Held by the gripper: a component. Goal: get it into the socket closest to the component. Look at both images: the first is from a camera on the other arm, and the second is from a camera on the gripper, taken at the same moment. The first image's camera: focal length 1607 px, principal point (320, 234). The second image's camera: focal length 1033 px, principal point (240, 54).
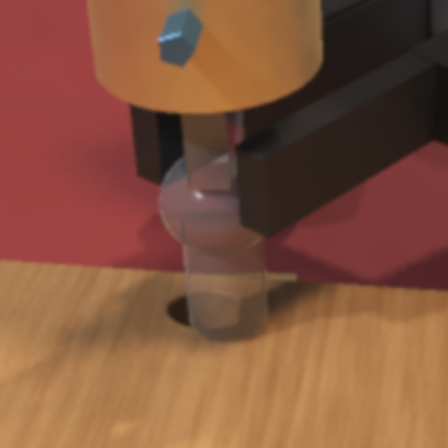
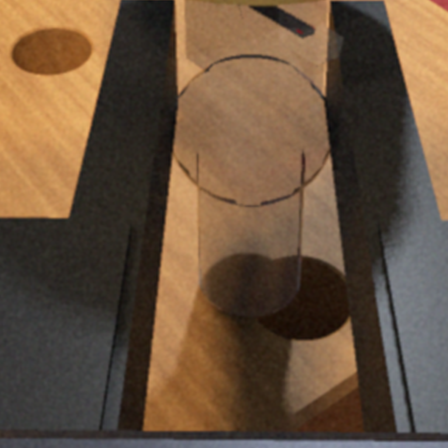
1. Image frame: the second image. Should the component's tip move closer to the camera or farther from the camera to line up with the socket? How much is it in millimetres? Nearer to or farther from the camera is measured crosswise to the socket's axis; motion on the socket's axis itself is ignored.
closer, 0.8 mm
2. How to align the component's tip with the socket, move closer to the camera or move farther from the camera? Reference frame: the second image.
closer
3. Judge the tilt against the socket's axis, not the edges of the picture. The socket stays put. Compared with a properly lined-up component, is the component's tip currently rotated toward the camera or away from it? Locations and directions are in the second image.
The tip is rotated 7° toward the camera.
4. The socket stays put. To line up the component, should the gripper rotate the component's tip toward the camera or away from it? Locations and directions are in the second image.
Rotate the tip 7° away from the camera.
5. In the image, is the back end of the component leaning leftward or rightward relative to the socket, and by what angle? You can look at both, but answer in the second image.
Leftward, 2°
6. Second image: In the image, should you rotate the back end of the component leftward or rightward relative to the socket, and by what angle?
Rightward, 2°
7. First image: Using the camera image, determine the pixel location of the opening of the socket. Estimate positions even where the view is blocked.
(207, 308)
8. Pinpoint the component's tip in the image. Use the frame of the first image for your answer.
(229, 320)
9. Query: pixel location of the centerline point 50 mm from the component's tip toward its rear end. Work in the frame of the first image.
(209, 66)
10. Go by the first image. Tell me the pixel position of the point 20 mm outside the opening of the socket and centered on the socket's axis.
(207, 208)
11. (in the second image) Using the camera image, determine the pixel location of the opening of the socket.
(301, 296)
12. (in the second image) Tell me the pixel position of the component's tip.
(249, 282)
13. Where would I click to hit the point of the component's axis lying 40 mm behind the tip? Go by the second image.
(252, 20)
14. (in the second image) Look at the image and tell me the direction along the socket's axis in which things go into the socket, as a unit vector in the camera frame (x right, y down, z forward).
[-0.03, 0.80, 0.60]
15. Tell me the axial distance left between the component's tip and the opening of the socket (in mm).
1.0 mm
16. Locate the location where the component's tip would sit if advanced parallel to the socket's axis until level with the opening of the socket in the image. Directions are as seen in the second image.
(249, 287)
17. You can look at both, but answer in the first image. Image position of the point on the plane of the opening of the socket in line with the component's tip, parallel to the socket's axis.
(229, 325)
